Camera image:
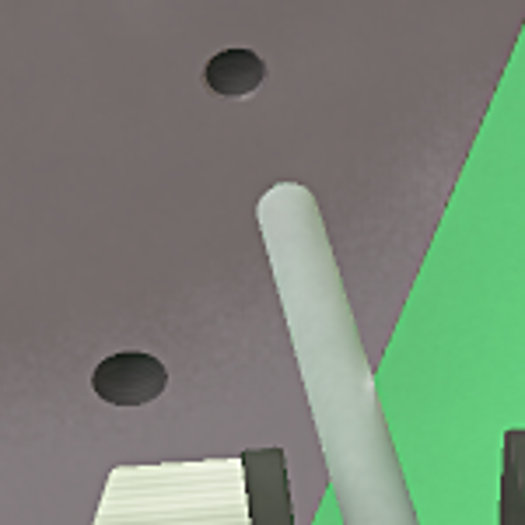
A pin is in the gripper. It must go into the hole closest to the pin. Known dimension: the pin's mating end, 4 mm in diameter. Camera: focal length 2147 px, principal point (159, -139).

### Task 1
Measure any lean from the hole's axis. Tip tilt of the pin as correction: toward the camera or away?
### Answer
As correction, the tip should be tilted 3° toward the camera.
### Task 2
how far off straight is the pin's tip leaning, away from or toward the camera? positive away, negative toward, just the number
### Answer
+3°
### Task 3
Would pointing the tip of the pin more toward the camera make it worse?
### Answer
No
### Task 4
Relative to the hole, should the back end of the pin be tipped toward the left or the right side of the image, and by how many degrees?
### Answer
Toward the left side, 4 degrees
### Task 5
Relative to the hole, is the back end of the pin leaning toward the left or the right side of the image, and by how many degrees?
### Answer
Toward the right side, 4 degrees
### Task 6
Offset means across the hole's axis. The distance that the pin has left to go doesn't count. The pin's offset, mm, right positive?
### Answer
2 mm
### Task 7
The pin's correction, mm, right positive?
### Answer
-2 mm
